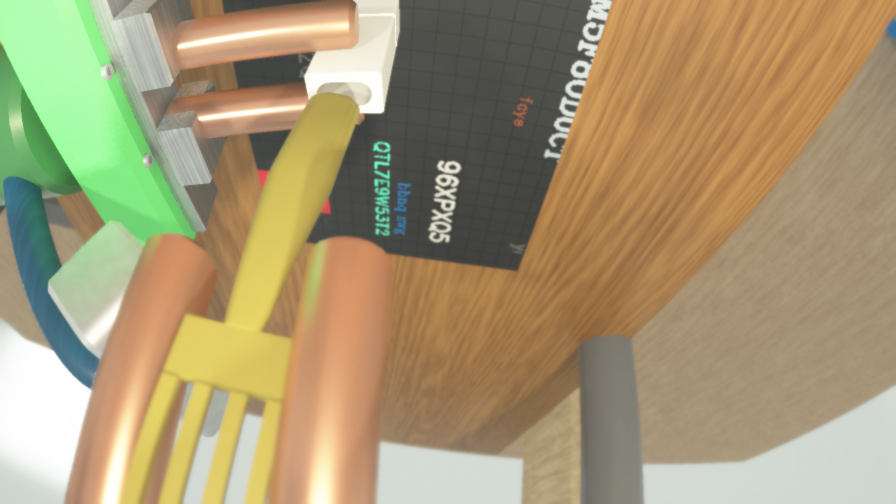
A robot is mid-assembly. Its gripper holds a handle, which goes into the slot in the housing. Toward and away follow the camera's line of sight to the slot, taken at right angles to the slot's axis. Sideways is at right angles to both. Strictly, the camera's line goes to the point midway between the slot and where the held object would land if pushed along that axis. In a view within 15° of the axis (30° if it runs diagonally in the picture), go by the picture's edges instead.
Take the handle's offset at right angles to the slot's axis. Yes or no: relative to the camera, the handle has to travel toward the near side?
Yes
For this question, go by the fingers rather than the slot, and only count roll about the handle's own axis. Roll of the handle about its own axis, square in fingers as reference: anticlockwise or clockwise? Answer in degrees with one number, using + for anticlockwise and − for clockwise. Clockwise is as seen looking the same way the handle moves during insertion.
-13
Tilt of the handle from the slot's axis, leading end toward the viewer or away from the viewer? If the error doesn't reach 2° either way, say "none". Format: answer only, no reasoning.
Away
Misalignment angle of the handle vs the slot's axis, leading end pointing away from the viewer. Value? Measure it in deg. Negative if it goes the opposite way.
6
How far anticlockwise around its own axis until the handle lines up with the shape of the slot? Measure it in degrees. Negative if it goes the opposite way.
13
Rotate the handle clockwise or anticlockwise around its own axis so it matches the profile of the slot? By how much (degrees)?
Anticlockwise, 13°
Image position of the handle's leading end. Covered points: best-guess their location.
(337, 100)
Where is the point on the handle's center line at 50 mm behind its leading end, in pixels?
(279, 230)
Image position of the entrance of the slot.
(344, 94)
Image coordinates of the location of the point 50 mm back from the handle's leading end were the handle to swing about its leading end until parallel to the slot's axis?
(294, 252)
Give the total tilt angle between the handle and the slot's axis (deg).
7°
